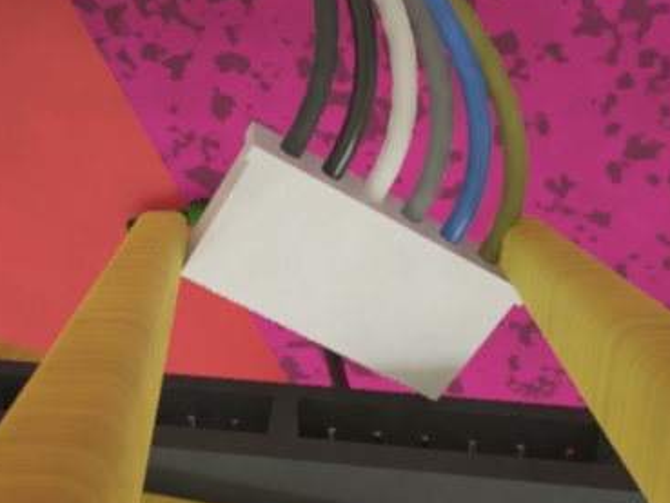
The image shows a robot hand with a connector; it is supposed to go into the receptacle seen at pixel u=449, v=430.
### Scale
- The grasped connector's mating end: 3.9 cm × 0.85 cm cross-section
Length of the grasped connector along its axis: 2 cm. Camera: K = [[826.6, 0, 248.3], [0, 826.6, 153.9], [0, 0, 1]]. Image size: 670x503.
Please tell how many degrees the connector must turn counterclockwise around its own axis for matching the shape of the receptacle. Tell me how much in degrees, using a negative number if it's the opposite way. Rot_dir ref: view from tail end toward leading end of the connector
-9
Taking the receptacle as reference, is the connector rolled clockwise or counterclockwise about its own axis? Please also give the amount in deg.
counterclockwise, 9 degrees
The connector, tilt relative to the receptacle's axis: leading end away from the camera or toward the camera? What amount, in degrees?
0 degrees
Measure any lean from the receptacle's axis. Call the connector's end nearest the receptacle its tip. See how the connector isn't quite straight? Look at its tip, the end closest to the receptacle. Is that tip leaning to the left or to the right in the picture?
Left
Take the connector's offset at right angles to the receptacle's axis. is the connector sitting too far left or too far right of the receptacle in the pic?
too far left
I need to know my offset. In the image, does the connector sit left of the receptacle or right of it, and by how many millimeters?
Left of it, 19 mm
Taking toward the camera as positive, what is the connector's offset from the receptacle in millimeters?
-6 mm
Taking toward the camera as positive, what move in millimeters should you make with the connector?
6 mm
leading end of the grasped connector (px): [309, 322]
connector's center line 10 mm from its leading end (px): [348, 266]
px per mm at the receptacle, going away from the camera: 4.5
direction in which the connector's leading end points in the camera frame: [-0.50, 0.81, 0.31]
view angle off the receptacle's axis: 57 degrees
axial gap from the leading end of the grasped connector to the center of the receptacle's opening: 11 mm
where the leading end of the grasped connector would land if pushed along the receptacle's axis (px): [306, 391]
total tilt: 30 degrees
